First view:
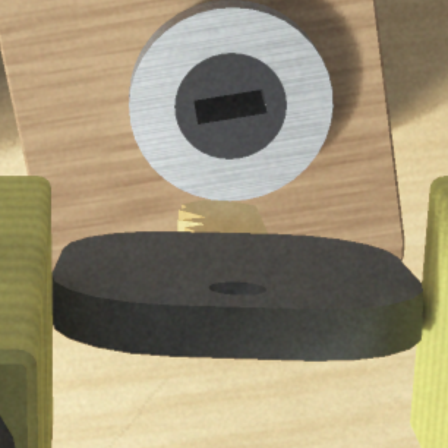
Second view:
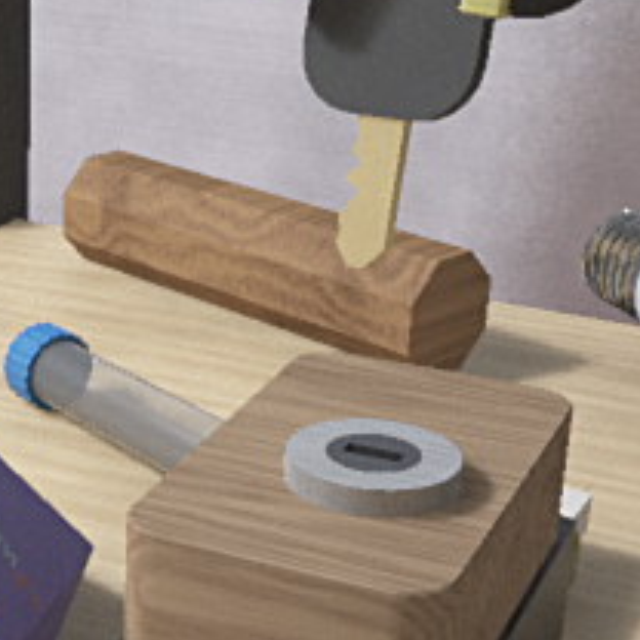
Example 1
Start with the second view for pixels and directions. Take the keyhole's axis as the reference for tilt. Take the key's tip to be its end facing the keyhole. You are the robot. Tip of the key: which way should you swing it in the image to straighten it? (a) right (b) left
a
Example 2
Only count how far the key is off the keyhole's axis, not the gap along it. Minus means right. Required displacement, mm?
-4.2 mm
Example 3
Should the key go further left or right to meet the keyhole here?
right
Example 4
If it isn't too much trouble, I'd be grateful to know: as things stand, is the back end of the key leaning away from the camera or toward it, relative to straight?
Away
